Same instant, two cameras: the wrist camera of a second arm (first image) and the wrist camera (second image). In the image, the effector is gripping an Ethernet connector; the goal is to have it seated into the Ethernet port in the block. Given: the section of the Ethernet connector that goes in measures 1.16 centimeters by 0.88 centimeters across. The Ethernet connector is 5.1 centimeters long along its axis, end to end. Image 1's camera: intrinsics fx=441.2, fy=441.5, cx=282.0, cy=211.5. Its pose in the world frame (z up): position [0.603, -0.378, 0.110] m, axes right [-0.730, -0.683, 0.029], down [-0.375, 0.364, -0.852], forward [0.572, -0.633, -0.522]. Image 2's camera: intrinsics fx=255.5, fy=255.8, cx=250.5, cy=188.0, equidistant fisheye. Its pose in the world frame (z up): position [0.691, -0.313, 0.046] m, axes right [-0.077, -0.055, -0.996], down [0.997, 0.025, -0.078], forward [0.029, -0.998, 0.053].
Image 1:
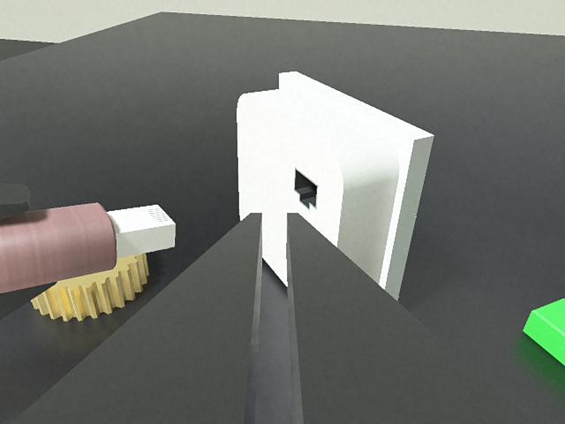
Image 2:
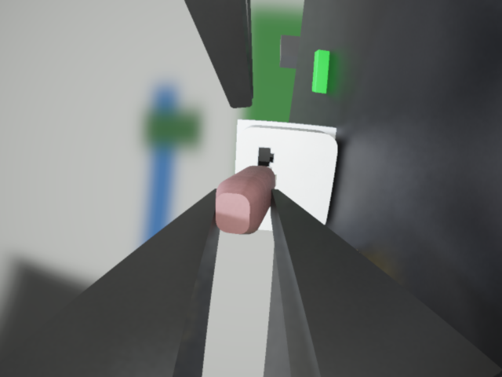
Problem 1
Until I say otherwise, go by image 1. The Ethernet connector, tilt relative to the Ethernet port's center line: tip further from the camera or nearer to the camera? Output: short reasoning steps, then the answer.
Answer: If it were straight, the Ethernet connector would be seen about 79° from end-on
It's seen about 70° from end-on
Its rear end leans 79 - 70 = 9° nearer to the camera, so its tip points further from the camera
Final answer: Further

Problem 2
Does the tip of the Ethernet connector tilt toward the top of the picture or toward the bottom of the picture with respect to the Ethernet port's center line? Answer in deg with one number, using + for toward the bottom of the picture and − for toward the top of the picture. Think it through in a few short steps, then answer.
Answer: Tip at (166, 225)
30 mm back along its center line: (37, 247)
If it were straight, that would be at (38, 256)
The difference has a component of 9.8 px toward the top of the picture
At about 4.42 px/mm, that's 9.8 / 4.42 = 2.2 mm
Its rear end leans asin(2.2 / 30) = 4° that way, so its tip points toward the bottom of the picture
Final answer: 4

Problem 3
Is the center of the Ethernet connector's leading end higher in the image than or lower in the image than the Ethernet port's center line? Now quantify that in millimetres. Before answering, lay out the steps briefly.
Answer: Tip at (166, 225), Ethernet port at (305, 188)
Gap along the axis ≈ 42.0 mm
Pushed straight in, it lands at (303, 191)
Its miss has a component of 2.7 px toward the bottom of the picture
Scale that way ≈ 3.34 px/mm
Offset = 2.7 / 3.34 = 0.8 mm
Final answer: Lower, 0.8 mm
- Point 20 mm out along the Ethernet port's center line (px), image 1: (244, 202)
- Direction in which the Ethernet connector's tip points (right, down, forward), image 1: [0.81, -0.14, 0.57]
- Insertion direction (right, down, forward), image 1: [0.87, -0.23, 0.43]
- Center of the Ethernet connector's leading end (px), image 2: (264, 178)
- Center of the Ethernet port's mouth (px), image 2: (264, 157)
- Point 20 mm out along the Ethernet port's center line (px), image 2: (263, 165)
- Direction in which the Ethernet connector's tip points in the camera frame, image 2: [0.22, -0.22, 0.95]
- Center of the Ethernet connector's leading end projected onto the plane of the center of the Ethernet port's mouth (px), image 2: (266, 158)
